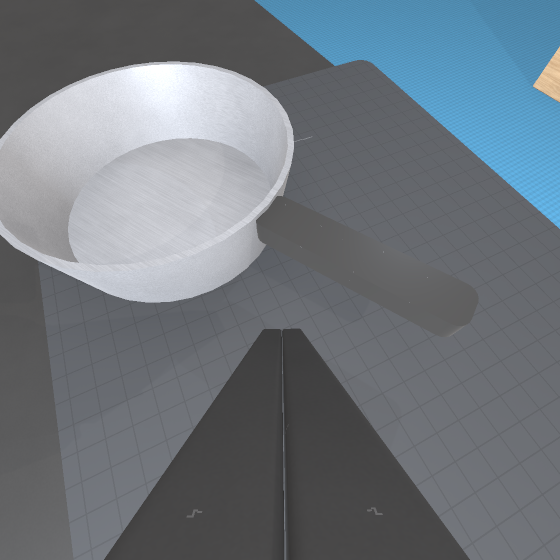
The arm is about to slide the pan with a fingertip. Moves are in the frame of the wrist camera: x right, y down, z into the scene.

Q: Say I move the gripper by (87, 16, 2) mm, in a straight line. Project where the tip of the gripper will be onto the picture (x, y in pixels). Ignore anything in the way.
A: (489, 376)

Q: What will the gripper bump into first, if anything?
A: Nothing
